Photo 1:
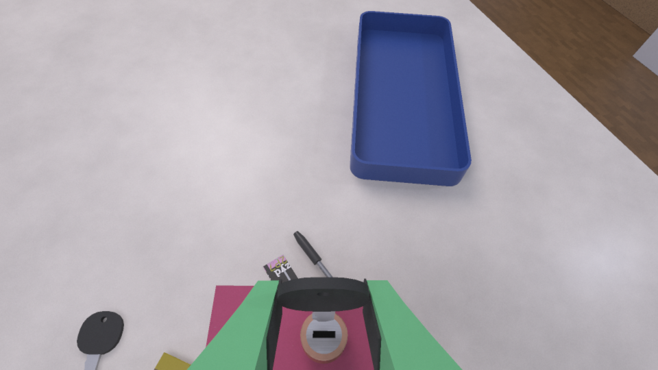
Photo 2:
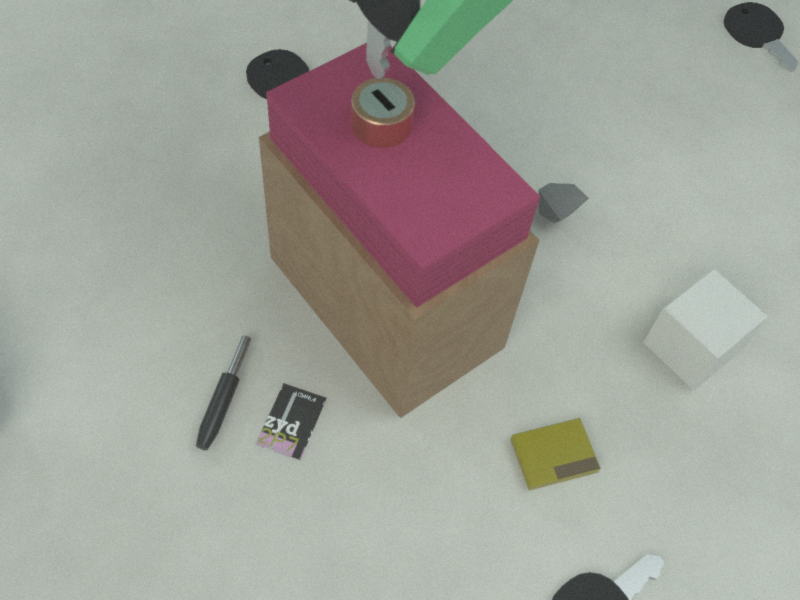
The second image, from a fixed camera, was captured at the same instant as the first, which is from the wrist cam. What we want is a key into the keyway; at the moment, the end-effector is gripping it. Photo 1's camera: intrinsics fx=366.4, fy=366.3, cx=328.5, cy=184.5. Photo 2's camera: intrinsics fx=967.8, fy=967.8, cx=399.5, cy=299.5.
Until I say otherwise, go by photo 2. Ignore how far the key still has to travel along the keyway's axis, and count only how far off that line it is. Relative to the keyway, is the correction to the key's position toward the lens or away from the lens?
Away from the lens

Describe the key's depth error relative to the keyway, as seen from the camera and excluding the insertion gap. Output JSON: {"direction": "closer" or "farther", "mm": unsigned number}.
{"direction": "closer", "mm": 3.0}

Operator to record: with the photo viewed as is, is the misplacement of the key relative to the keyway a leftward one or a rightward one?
Leftward
